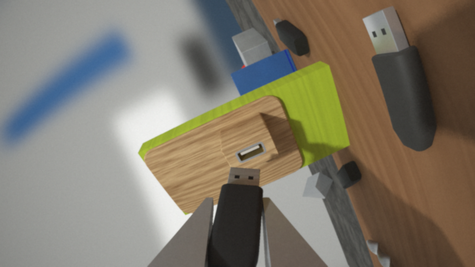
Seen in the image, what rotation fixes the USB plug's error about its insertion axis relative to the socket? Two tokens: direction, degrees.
anticlockwise 24

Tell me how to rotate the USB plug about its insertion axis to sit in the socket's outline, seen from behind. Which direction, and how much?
Counterclockwise, 24 degrees

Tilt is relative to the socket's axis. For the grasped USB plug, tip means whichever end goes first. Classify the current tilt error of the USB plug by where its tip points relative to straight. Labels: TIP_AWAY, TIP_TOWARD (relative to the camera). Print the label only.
TIP_TOWARD

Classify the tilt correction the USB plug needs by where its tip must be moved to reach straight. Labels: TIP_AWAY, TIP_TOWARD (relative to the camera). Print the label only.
TIP_AWAY

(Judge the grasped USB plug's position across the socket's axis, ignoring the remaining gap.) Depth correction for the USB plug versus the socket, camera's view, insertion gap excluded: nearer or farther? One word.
farther

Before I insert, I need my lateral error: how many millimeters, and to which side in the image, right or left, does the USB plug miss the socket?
4 mm, left

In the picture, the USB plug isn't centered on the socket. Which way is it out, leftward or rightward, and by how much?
Leftward, 4 mm

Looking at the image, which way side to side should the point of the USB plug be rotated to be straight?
Left

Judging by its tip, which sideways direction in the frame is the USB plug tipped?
Right
